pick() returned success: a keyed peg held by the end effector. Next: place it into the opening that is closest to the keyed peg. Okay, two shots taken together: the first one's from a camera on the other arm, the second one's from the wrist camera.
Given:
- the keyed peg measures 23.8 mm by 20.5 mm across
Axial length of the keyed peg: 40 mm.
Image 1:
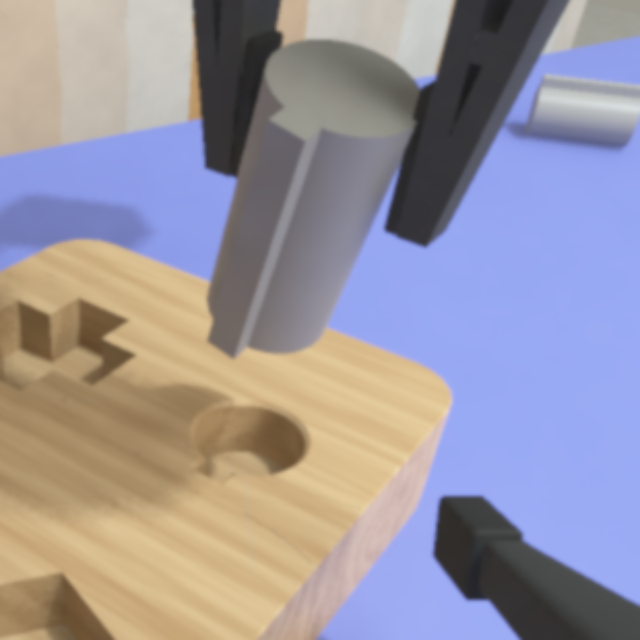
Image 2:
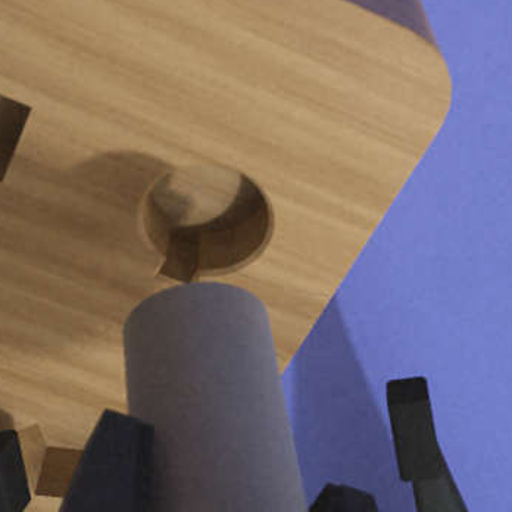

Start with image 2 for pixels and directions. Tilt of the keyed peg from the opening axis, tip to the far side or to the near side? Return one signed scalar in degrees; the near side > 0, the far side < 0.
+13

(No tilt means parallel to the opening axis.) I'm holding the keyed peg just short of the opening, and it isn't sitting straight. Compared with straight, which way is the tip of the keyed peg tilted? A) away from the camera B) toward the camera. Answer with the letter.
B

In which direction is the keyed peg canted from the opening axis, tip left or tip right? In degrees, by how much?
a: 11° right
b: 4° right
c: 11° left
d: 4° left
c

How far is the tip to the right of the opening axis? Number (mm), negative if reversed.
+0.1

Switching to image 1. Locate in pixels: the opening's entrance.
(249, 435)

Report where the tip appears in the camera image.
(267, 306)

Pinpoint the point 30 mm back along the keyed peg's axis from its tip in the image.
(322, 151)

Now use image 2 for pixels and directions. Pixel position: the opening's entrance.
(205, 221)

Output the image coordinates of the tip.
(196, 328)

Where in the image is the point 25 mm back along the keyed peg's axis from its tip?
(218, 497)

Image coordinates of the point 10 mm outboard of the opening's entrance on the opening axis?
(202, 256)

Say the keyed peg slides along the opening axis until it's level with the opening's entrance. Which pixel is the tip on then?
(206, 220)

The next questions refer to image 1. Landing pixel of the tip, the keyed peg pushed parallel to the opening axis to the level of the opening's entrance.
(250, 435)

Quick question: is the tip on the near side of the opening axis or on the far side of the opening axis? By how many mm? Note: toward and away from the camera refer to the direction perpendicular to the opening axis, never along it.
Far side, 0.1 mm

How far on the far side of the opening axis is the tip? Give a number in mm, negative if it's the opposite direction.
+0.1

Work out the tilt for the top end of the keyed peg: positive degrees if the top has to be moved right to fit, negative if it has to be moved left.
-9°
